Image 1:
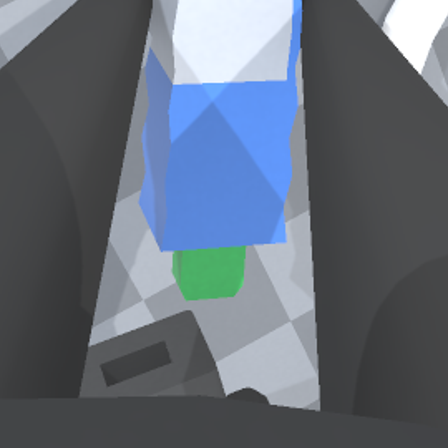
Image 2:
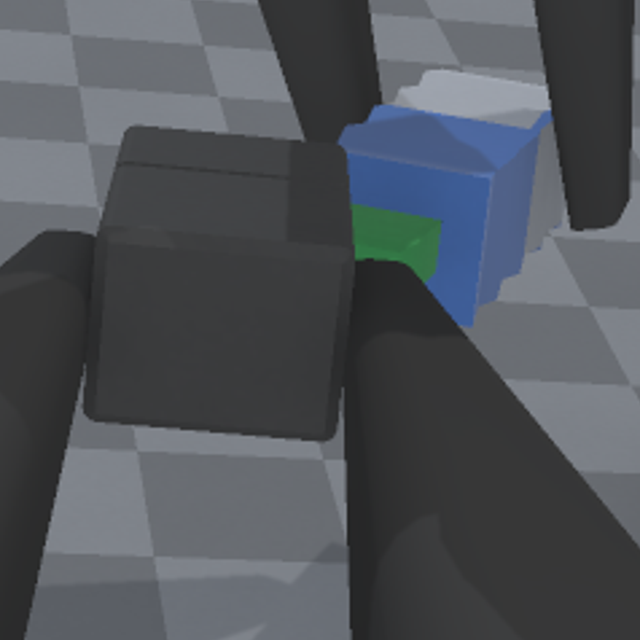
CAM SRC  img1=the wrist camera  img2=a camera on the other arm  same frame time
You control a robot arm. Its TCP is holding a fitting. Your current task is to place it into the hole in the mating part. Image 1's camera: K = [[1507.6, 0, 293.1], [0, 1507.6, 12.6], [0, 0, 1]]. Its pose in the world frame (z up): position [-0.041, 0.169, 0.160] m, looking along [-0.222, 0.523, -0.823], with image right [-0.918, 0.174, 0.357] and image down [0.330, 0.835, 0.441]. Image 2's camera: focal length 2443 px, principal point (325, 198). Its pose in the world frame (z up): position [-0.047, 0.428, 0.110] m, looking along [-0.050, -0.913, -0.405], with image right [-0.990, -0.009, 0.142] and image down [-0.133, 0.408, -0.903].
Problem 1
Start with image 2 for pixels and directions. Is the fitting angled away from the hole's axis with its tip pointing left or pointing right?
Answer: left
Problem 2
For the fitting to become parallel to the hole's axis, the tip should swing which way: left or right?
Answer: right
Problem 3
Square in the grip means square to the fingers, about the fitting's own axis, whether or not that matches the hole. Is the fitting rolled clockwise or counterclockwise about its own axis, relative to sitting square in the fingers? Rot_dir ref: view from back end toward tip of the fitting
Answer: counterclockwise
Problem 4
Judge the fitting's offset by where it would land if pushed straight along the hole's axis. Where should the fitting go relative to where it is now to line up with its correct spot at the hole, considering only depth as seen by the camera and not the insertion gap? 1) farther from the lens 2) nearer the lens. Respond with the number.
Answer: 2
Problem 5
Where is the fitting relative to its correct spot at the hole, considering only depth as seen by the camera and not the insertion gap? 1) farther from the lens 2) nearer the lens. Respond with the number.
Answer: 1
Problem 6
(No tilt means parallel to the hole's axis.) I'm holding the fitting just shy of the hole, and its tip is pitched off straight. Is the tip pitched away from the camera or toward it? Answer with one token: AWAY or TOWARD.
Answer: TOWARD
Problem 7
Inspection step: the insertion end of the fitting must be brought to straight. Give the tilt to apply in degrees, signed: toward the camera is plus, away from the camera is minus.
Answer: -2.1°
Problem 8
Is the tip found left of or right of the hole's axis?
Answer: right
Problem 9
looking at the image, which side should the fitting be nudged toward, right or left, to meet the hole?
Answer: left
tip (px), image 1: (206, 291)
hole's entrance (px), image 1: (136, 363)
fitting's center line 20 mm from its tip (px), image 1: (217, 117)
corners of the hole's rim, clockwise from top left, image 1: (99, 364), (164, 340), (173, 362), (106, 387)
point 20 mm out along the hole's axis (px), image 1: (82, 201)
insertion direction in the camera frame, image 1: [0.22, 0.89, 0.40]
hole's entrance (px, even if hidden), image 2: (228, 221)
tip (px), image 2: (361, 266)
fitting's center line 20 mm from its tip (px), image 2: (435, 199)
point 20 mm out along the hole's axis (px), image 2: (235, 145)
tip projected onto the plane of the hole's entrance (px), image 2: (362, 280)
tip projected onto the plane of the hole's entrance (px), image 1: (213, 315)
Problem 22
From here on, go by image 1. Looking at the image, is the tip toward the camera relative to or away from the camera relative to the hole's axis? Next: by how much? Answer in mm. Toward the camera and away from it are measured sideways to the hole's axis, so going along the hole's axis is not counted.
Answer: away, 3.7 mm
